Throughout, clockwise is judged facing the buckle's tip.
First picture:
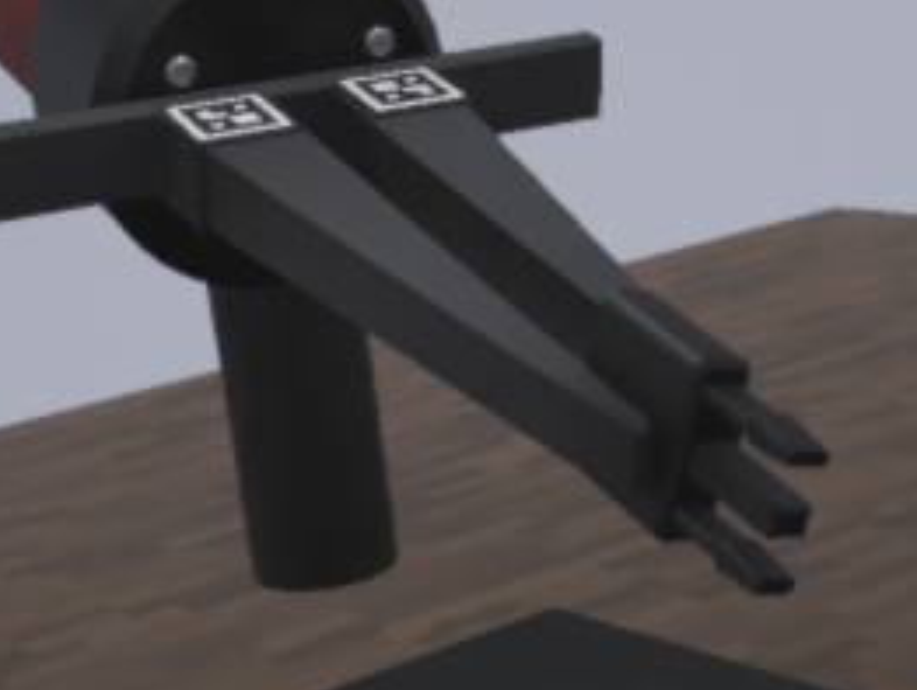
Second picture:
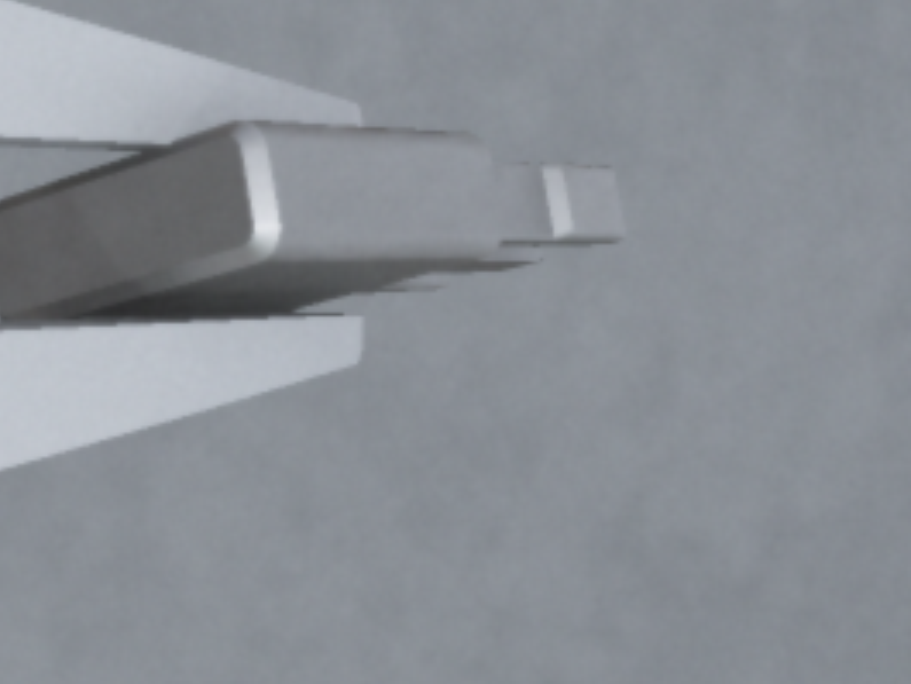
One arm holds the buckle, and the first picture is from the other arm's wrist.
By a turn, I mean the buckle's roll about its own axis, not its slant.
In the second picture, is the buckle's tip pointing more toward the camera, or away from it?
Away

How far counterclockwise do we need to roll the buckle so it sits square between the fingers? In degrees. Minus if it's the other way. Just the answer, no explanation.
+13
